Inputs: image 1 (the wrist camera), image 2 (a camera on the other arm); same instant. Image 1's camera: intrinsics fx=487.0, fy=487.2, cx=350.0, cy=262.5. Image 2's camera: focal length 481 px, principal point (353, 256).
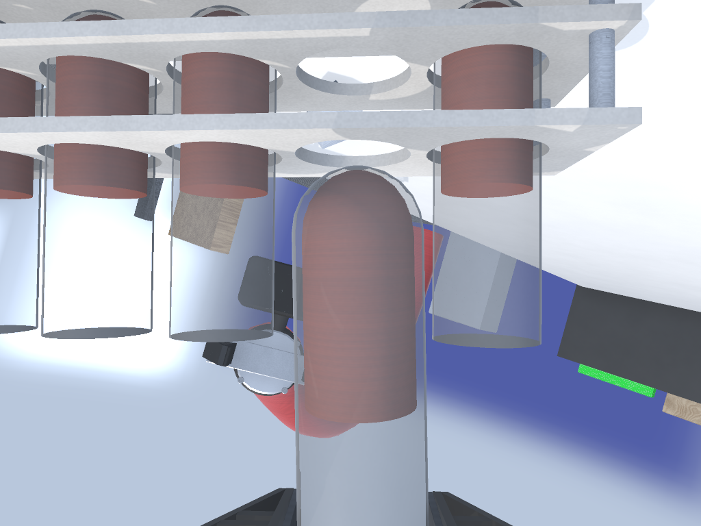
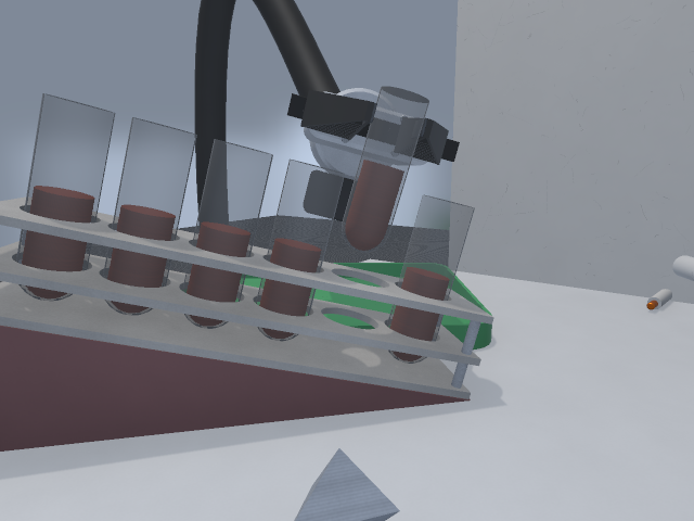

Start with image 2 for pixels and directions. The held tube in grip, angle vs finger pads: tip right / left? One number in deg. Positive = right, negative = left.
-1
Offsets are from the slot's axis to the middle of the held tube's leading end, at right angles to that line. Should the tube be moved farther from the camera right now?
No
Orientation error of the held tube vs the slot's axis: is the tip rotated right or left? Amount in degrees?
left, 2°
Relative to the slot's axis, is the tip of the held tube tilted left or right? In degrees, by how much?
left, 2°
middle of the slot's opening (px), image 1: (352, 155)
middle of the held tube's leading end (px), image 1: (356, 167)
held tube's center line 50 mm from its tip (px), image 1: (360, 415)
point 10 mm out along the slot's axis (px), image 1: (352, 193)
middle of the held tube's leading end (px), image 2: (359, 250)
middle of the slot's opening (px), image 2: (360, 277)
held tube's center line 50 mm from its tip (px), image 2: (385, 161)
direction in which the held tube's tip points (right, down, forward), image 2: [-0.28, 0.95, 0.16]
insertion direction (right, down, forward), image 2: [-0.25, 0.96, 0.14]
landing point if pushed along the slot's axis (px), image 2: (354, 266)
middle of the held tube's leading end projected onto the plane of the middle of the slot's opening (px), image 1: (357, 122)
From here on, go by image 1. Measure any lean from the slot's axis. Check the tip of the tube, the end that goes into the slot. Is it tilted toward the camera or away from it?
Toward the camera
